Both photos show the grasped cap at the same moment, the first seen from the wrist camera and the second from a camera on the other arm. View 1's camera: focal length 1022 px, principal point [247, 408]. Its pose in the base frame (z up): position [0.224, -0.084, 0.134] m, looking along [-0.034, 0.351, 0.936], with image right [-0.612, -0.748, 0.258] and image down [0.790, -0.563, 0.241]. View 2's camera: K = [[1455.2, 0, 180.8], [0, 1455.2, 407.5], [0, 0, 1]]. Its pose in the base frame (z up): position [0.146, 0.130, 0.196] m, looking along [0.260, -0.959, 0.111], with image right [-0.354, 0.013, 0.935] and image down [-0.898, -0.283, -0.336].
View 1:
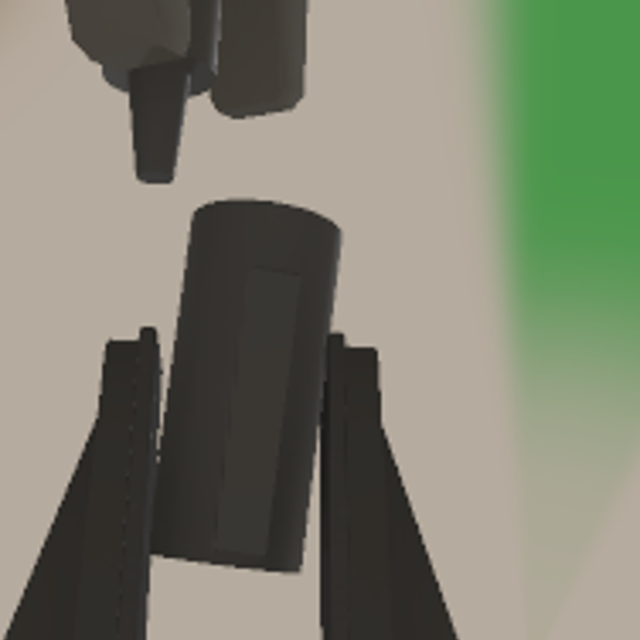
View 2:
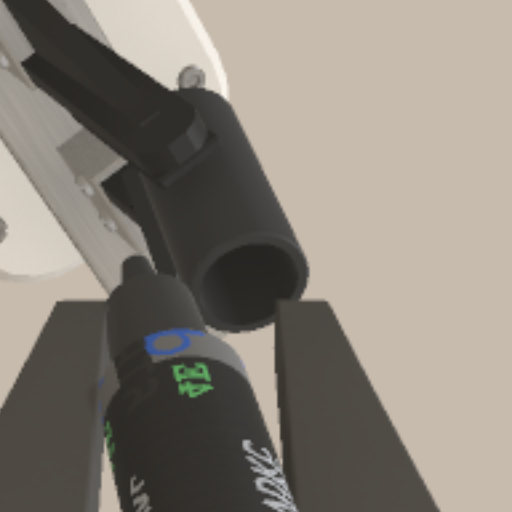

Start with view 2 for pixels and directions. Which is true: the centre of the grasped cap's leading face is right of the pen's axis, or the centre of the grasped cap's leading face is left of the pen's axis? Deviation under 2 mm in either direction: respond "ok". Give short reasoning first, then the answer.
Leading end at [249, 285], pen at [135, 267]
Gap along the axis ≈ 0.9 mm
Pushed straight on, it lands at [250, 289]
Its miss has a component of 101.4 px right
Scale that way ≈ 8.21 px/mm
Offset = 101.4 / 8.21 = 12.4 mm
Answer: right
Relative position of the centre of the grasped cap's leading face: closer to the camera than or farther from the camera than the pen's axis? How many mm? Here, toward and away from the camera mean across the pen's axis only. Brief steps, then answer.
View 2: leading end at [249, 285], pen at [135, 267]
View 1: leading end at [267, 224], pen at [155, 178]
Let g be the gap along the axis, d the offset away from view 2's camera, and s the offset to the right in view 2
s ≈ 12.3 mm
In view 2 it looks -6.1 mm out along the axis: 0.54 g - 0.84 d + 0.05 s = -6.1
In view 1 it looks 4.0 mm out along the axis: 0.94 g - 0.09 d + 0.32 s = 4.0
Solving: g = 0.9 mm, d = 8.6 mm
Answer: farther, 8.6 mm
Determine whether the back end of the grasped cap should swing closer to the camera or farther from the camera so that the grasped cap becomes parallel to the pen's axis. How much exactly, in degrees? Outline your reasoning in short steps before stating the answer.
Leading end at [249, 285]
20 mm back along its center line: [210, 195]
If it were straight, that would be at [217, 206]
The difference has a component of 12.8 px closer to the camera
At about 6.4 px/mm, that's 12.8 / 6.4 = 2.0 mm
Its back end leans asin(2.0 / 20) = 6° that way, so its leading end points farther from the camera
Answer: farther, 6 deg
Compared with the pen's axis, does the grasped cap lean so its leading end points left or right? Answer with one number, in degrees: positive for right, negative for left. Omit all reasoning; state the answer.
1
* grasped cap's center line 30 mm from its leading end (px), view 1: [229, 514]
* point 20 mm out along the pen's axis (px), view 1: [146, 390]
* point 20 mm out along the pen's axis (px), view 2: [112, 187]
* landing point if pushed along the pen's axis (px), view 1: [267, 216]
